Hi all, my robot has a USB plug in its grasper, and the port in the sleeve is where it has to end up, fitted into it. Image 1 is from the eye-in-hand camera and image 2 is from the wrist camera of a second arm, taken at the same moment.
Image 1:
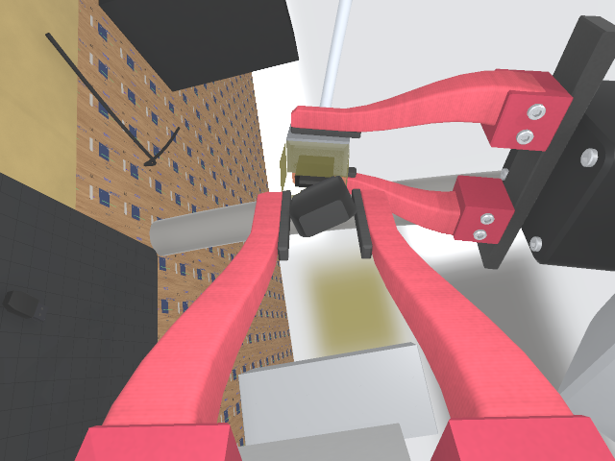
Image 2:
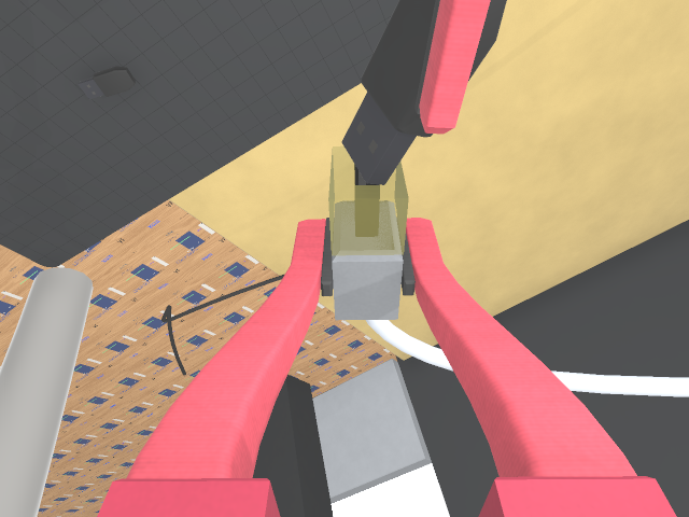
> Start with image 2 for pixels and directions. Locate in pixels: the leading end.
(362, 163)
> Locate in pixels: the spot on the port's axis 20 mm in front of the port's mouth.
(367, 61)
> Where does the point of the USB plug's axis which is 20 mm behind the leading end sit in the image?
(419, 65)
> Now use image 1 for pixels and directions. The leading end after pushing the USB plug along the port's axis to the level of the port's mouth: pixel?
(320, 184)
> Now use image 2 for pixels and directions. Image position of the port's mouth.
(366, 169)
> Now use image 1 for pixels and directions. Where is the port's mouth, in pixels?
(313, 182)
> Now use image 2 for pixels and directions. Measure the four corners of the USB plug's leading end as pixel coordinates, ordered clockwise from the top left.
(340, 142), (359, 145), (385, 186), (366, 184)
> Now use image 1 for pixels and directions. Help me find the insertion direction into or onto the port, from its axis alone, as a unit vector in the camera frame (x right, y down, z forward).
[0.09, -0.68, 0.73]
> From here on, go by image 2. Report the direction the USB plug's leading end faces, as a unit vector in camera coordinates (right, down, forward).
[-0.43, 0.65, 0.63]
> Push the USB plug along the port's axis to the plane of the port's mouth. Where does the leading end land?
(362, 175)
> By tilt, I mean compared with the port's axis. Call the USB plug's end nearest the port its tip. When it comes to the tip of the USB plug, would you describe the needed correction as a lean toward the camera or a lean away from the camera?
Toward
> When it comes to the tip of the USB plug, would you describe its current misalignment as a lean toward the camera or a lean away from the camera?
Away
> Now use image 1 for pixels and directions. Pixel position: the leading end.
(319, 189)
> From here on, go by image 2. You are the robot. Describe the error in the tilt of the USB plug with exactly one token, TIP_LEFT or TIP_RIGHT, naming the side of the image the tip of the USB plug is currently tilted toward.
TIP_LEFT
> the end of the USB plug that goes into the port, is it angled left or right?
left
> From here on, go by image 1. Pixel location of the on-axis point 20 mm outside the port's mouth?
(307, 223)
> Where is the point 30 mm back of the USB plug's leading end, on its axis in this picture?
(323, 213)
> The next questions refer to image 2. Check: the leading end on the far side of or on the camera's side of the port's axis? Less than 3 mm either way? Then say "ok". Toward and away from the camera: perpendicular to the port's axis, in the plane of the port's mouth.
ok
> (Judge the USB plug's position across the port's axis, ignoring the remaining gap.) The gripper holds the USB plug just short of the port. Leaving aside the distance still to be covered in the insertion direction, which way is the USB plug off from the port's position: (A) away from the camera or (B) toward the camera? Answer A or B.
B
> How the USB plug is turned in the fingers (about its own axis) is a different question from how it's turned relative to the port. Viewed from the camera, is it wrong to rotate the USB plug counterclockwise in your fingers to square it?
Yes
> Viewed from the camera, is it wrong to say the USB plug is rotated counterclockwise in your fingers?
No
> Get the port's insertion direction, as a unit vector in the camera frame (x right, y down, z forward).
[0.02, 0.78, 0.63]
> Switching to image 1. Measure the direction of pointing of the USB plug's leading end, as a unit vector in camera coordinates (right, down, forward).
[-0.01, -0.28, 0.96]
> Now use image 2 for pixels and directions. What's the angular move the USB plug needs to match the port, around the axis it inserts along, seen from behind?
27 degrees clockwise
